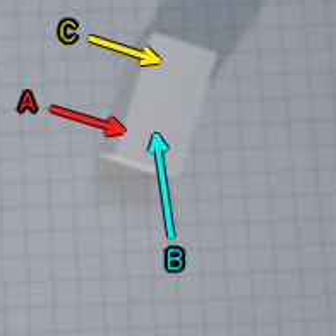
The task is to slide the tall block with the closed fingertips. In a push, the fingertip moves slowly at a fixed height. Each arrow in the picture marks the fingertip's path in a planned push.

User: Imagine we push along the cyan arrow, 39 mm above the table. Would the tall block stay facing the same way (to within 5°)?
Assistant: Yes
